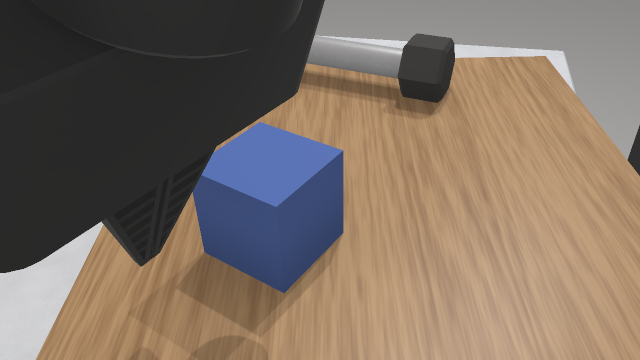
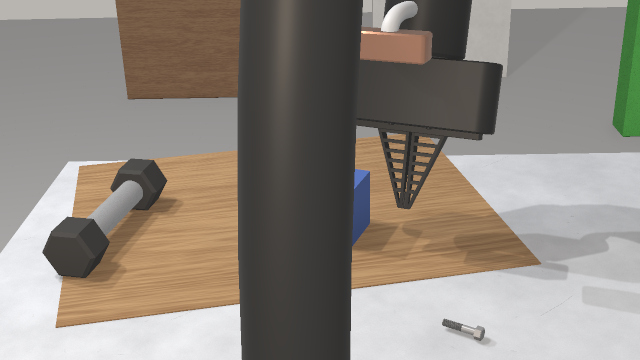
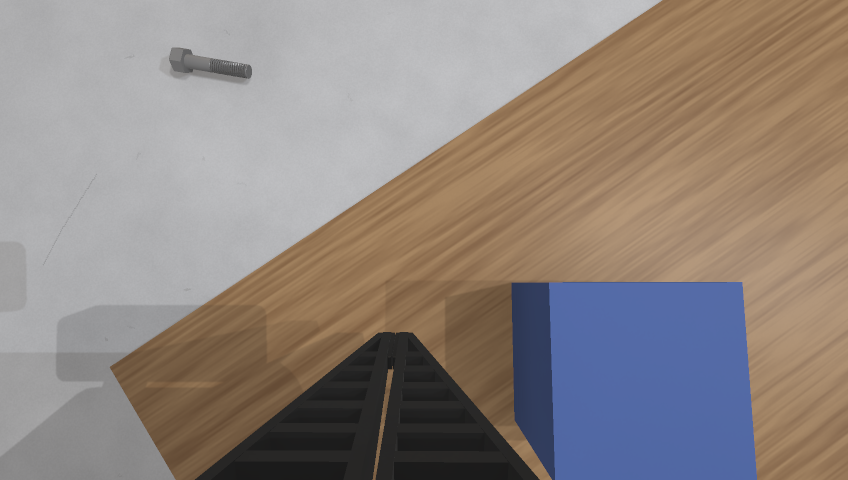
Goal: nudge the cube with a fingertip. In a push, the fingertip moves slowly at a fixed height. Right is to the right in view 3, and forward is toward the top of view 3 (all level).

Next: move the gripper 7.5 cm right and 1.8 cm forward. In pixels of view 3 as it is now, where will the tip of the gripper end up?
(629, 283)

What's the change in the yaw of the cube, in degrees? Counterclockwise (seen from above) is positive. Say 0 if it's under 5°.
-44

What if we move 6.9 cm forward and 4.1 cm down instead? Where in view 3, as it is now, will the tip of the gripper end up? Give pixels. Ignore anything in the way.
(403, 162)

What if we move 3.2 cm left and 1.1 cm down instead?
(306, 334)
